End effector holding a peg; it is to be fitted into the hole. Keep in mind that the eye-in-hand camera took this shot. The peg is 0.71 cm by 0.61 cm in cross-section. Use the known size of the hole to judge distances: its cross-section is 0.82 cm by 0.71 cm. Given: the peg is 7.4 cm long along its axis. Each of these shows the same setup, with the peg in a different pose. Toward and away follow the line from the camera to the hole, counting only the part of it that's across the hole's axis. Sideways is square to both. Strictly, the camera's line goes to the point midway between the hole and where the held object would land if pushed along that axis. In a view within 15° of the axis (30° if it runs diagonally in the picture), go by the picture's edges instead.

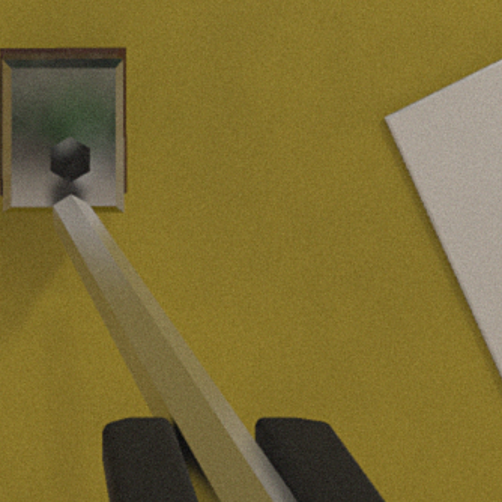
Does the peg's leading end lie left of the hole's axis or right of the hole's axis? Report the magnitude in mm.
0 mm

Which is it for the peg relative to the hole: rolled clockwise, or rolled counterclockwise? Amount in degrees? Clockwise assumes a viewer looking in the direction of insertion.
0°

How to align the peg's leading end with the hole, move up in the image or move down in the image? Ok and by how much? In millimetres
8 mm up
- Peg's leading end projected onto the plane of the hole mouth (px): (68,205)

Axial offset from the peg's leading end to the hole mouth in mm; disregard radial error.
Unclear when looking along the axis: probably 0 to 12 mm. A look from the side would settle it.

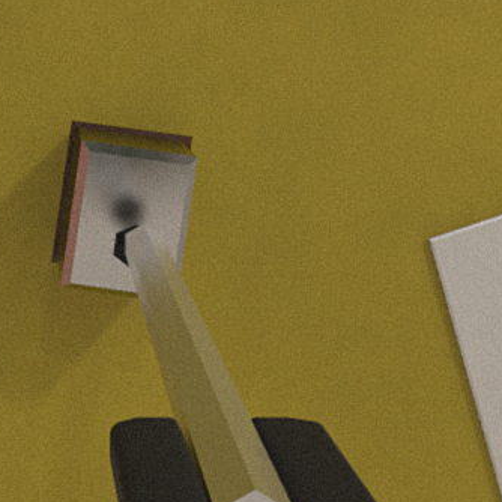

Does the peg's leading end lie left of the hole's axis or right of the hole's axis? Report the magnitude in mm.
2 mm right

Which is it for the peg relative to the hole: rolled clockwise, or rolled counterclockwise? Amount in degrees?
8° counterclockwise

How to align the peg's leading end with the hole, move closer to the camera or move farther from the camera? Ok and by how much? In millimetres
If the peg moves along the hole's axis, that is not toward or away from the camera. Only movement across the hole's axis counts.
3 mm farther
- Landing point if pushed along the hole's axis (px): (135,227)
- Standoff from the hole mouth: 10 mm
